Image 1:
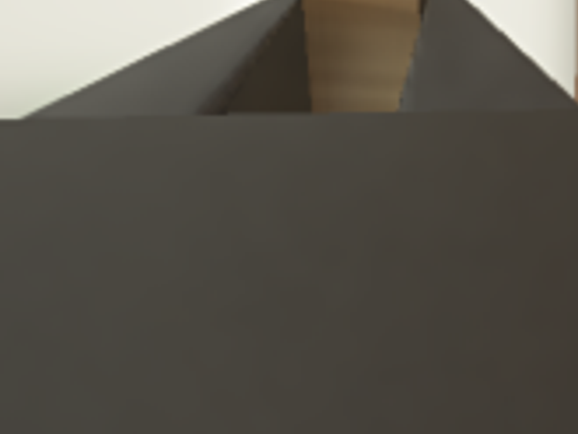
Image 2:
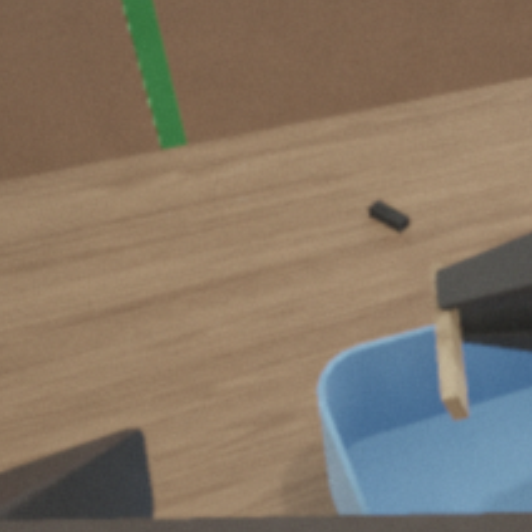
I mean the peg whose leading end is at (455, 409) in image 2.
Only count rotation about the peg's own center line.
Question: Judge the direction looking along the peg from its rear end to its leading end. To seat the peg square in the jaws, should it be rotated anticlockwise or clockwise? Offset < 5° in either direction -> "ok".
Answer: Anticlockwise
